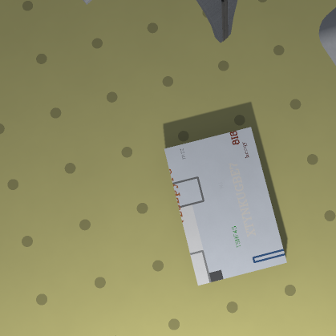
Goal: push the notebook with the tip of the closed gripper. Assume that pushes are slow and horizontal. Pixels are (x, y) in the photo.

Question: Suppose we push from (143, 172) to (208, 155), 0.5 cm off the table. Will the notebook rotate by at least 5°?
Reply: Yes.
